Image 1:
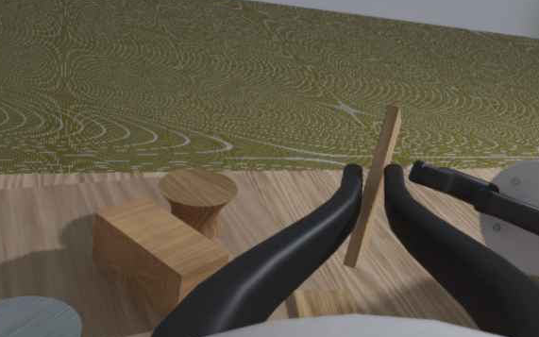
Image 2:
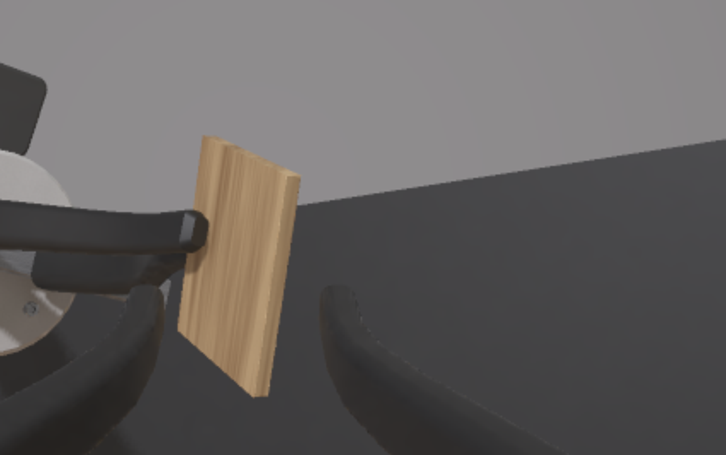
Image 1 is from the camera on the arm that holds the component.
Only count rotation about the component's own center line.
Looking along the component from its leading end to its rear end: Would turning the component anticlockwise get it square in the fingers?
No
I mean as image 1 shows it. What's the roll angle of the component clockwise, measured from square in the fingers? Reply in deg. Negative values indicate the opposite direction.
16
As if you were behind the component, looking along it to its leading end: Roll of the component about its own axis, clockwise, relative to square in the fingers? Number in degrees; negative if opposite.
16
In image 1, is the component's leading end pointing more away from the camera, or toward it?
Away
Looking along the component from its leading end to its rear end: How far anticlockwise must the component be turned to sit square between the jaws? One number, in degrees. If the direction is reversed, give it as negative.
-16
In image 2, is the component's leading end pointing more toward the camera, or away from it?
Toward
